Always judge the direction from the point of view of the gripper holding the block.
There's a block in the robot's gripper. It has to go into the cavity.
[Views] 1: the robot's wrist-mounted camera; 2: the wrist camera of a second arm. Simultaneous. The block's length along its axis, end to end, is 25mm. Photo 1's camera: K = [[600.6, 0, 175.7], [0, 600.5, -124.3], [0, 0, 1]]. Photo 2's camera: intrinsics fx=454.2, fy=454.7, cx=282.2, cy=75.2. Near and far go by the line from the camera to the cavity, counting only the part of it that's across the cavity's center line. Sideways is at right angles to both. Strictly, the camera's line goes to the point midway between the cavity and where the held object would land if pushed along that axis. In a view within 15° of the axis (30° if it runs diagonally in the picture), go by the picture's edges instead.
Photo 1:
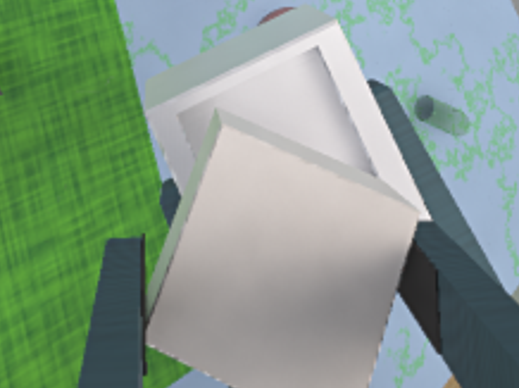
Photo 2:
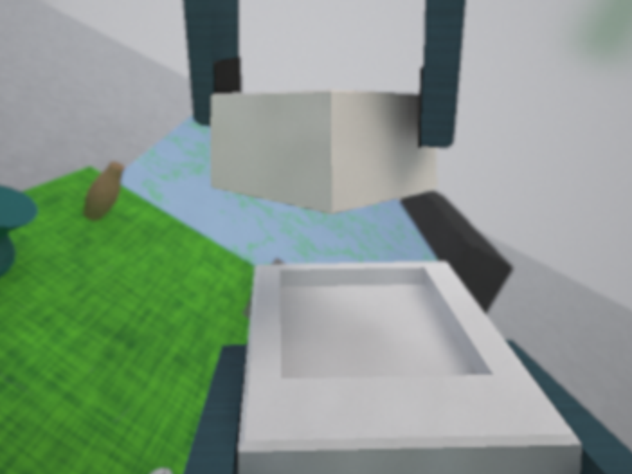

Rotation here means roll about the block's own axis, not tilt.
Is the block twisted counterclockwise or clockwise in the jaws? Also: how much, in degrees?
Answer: clockwise, 24.8 degrees
